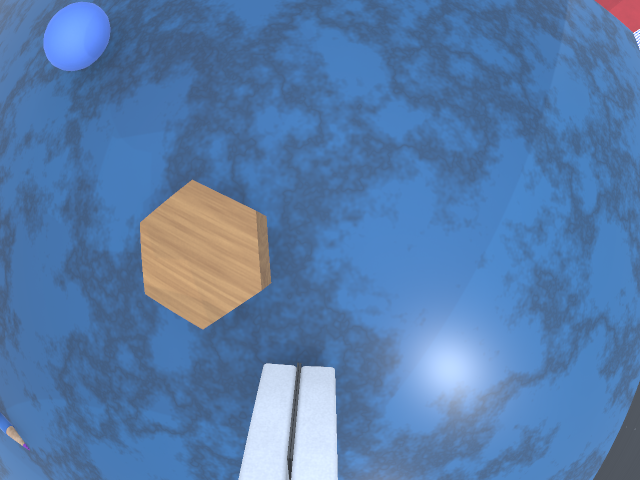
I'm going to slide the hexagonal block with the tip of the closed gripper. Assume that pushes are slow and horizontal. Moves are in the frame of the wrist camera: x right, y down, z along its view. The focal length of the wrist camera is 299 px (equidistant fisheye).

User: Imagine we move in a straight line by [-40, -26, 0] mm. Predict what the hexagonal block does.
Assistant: It slides, and turns clockwise by about 30° (seen from above).
